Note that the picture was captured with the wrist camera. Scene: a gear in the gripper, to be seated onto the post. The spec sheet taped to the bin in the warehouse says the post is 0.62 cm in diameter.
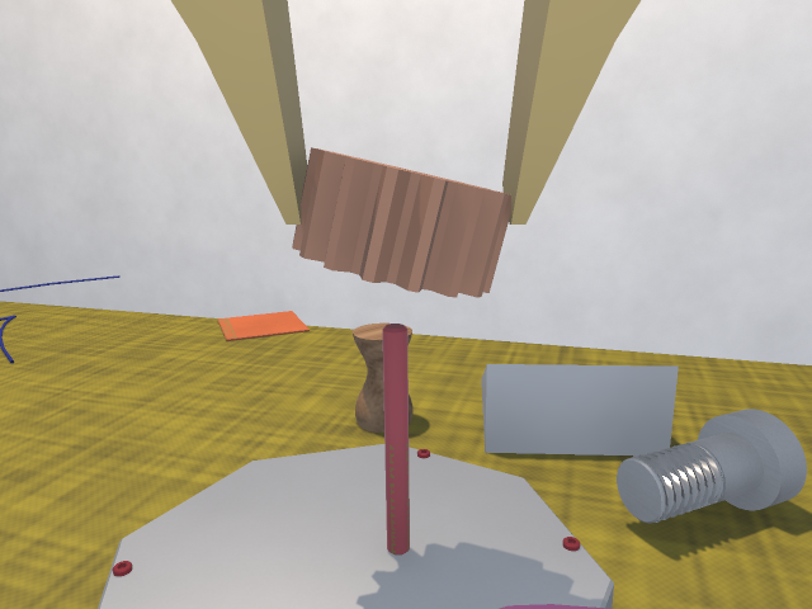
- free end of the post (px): (394, 326)
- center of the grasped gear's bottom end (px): (392, 267)
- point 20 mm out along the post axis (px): (393, 244)
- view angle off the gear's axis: 80 deg
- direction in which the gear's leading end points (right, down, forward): [-0.23, 0.95, 0.22]
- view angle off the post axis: 74 deg
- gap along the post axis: 15.2 mm
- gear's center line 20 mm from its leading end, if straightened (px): (390, 178)
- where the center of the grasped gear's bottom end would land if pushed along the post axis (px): (393, 330)

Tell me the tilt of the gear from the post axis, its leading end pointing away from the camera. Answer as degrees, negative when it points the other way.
-1

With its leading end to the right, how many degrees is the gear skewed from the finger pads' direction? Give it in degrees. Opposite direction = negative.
-13

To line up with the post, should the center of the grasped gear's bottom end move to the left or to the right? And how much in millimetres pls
right, 0.5 mm

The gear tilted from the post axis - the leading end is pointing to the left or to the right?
left

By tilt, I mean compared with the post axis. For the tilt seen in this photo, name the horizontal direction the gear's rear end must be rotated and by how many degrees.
Left, 14°

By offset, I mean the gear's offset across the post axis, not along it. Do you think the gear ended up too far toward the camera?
Yes

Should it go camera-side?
No.
